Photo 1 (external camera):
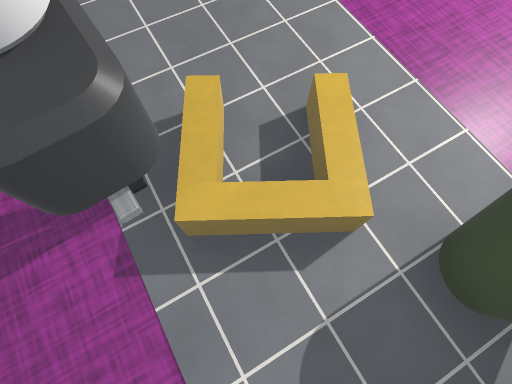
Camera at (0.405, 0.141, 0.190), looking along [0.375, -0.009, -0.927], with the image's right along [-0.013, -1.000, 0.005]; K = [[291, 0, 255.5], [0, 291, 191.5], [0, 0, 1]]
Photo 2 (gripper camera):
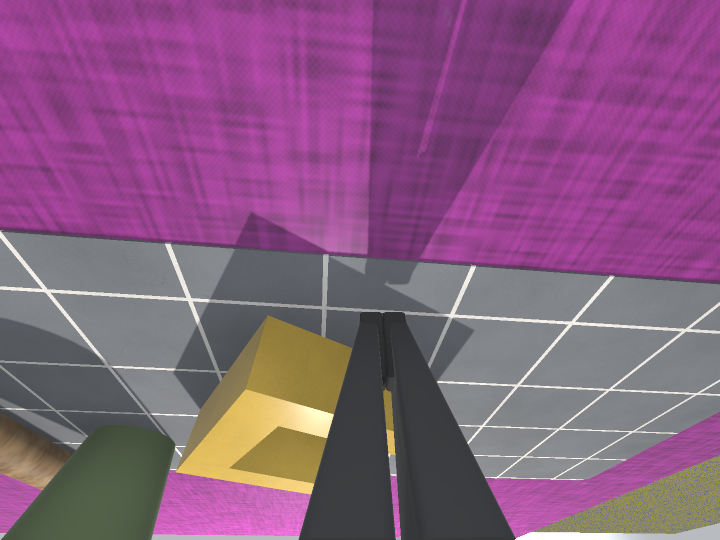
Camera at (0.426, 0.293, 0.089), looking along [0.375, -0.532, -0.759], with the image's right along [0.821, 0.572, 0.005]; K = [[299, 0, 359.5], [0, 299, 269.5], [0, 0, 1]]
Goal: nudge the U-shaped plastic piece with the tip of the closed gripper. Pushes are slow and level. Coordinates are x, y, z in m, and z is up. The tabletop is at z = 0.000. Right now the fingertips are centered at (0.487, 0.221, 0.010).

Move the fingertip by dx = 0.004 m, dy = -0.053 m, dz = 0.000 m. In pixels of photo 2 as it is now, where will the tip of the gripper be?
(324, 379)

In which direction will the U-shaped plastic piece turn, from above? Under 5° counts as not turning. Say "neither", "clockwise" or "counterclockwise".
neither

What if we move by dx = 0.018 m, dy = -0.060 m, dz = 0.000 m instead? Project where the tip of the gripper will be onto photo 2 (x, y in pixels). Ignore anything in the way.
(339, 393)
